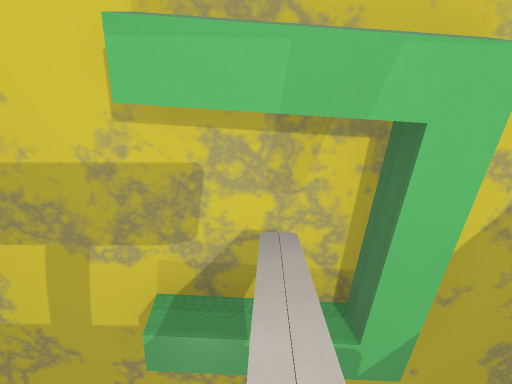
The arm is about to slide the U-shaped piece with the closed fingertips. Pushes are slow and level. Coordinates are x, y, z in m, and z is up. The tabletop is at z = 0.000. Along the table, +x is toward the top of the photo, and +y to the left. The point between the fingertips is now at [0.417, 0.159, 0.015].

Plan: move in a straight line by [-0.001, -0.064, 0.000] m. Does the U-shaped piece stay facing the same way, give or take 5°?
Yes.

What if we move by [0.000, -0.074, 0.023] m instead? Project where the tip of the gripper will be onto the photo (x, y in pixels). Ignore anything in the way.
[509, 279]
